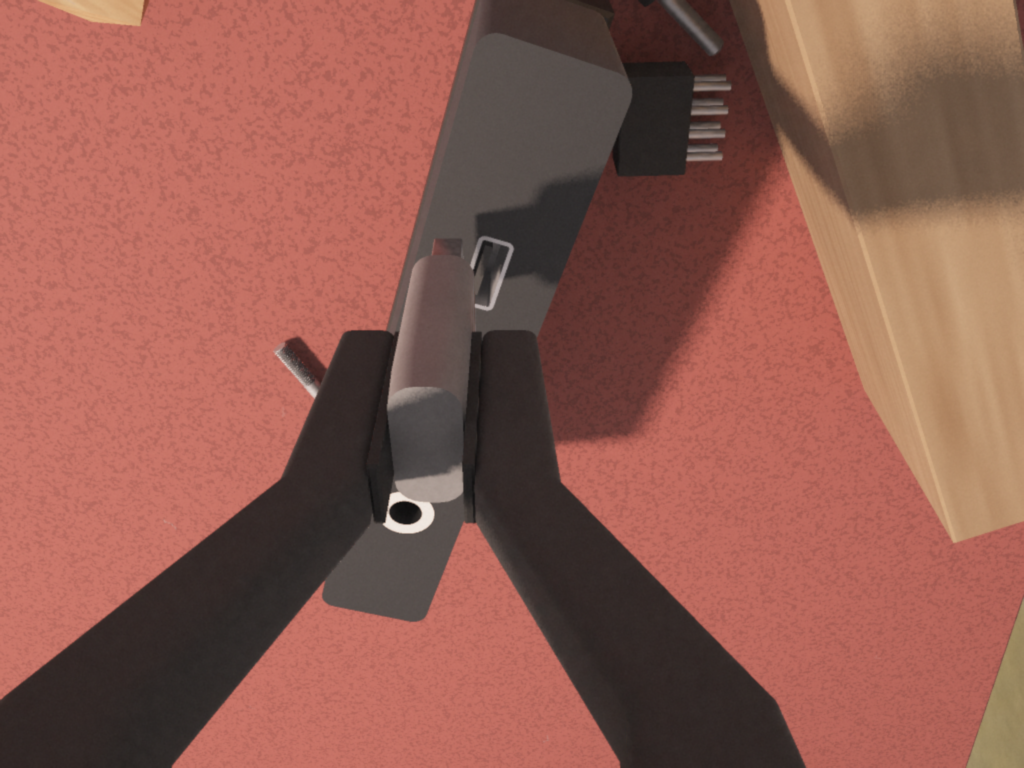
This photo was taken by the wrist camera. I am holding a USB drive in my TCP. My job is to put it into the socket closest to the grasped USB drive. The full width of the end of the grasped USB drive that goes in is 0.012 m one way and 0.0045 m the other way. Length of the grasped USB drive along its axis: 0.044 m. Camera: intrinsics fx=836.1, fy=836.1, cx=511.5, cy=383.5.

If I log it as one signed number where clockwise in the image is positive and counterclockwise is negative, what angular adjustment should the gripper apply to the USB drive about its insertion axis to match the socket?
18°
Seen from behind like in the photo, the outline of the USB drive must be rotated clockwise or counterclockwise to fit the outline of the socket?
clockwise
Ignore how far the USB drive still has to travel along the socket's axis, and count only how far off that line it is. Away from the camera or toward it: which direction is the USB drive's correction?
Away from the camera.
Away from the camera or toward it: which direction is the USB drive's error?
Toward the camera.
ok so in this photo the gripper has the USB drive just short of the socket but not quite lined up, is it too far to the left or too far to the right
too far to the left
